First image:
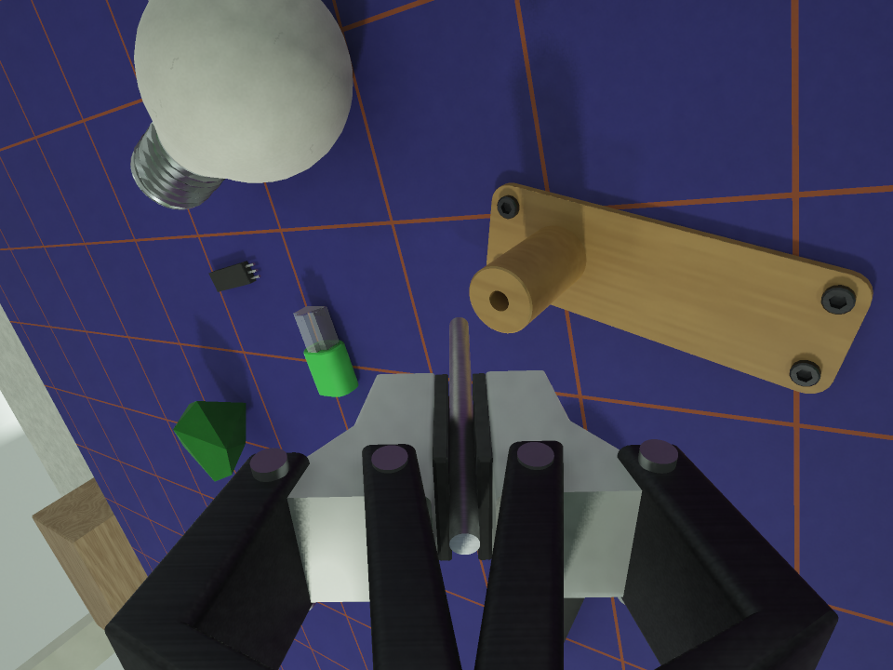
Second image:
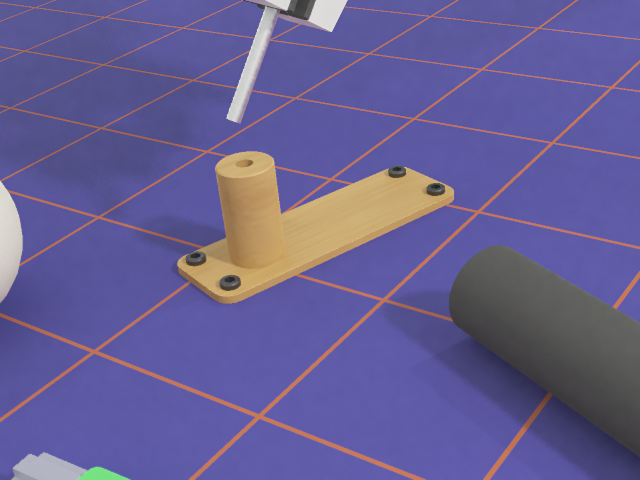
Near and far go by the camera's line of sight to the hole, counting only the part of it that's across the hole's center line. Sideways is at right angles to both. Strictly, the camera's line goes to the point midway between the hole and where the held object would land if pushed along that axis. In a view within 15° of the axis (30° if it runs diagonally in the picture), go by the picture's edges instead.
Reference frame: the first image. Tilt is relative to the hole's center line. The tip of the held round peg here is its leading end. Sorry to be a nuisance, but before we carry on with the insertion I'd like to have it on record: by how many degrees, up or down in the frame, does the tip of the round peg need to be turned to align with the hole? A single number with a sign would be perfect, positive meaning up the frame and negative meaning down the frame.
-23.9°

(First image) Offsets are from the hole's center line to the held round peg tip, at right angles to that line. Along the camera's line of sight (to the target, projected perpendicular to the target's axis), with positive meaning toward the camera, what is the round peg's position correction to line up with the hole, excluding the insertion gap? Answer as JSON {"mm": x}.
{"mm": 1.5}

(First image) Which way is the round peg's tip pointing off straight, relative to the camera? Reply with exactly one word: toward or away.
away

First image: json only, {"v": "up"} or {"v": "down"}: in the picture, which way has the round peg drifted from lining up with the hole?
{"v": "up"}
